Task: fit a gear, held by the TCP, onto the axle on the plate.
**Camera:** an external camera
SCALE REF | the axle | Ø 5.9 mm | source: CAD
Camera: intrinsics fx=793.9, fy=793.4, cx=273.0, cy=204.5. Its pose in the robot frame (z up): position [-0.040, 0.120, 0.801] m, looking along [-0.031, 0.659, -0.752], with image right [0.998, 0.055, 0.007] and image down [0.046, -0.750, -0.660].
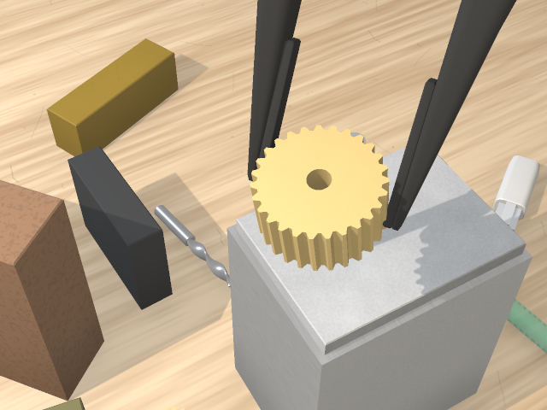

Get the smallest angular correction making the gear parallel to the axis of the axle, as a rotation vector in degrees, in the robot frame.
[-9, 6, 0]
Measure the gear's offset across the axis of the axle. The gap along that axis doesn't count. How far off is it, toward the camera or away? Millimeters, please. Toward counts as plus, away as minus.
+31.8 mm
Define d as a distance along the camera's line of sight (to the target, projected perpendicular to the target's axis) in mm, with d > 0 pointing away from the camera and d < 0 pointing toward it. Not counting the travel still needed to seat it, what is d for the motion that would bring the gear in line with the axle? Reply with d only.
31.8
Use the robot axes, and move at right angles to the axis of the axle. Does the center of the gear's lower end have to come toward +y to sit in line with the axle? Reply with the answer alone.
yes
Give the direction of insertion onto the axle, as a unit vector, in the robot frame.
[0.00, 0.00, -1.00]
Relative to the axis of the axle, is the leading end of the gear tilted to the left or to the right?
right
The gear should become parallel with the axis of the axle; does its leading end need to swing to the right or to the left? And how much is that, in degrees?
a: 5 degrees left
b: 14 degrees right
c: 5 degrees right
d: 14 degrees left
a
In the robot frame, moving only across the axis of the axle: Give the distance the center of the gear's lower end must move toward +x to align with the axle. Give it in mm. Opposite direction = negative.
+9.1
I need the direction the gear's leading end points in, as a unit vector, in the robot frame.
[0.10, 0.15, -0.98]
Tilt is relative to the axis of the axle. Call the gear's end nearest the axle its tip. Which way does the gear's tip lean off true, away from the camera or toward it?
Away
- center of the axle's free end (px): (355, 139)
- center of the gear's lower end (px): (322, 213)
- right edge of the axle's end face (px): (365, 140)
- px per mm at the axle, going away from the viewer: 2.4
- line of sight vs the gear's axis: 32 degrees
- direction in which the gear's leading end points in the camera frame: [0.11, 0.54, 0.83]
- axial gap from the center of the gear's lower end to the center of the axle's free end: 3.2 mm
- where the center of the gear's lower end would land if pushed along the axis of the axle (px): (321, 221)
